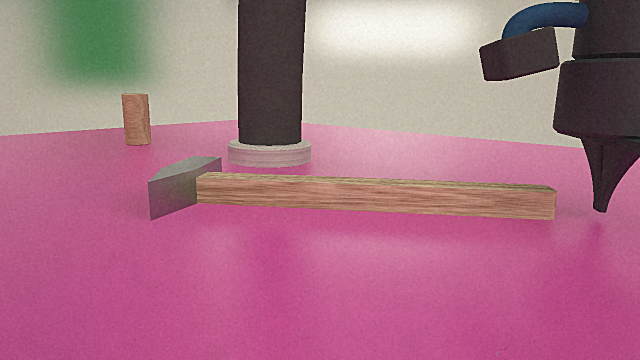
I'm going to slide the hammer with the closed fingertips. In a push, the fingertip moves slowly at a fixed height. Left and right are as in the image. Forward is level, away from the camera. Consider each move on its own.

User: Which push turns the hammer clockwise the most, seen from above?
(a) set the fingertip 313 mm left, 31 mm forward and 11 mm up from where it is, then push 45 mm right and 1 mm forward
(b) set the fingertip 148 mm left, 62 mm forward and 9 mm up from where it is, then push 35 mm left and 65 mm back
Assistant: (b)

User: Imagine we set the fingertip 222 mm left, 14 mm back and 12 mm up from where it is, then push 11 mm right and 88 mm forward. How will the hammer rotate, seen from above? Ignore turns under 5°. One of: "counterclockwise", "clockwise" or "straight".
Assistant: counterclockwise

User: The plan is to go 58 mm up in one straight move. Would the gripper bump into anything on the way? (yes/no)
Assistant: no

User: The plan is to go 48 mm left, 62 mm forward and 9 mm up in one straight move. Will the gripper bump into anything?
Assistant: No

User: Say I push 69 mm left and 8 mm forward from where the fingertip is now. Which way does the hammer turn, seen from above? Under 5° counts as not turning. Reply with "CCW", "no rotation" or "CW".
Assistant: no rotation

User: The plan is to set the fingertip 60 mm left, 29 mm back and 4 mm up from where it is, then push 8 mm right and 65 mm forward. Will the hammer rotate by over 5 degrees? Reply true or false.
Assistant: true

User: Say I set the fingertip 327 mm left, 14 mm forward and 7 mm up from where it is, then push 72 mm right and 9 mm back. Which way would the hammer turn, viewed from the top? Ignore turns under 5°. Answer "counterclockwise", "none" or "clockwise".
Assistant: counterclockwise

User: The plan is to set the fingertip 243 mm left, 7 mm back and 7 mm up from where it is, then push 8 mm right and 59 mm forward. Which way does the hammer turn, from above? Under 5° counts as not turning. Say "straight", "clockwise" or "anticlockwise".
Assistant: anticlockwise

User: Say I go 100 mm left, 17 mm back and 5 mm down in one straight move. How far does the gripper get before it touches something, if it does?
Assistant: About 30 mm

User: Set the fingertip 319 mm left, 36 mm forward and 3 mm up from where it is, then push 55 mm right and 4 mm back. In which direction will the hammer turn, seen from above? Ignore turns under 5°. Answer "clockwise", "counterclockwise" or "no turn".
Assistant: no turn

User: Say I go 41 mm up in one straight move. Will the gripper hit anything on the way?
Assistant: No.

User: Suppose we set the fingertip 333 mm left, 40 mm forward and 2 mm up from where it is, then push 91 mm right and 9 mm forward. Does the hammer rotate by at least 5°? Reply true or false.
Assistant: true

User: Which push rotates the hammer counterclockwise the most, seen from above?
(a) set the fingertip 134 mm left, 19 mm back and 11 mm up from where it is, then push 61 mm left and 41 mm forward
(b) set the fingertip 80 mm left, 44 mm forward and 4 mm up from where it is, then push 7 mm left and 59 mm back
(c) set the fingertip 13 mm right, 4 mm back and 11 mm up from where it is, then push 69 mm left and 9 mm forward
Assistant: (a)
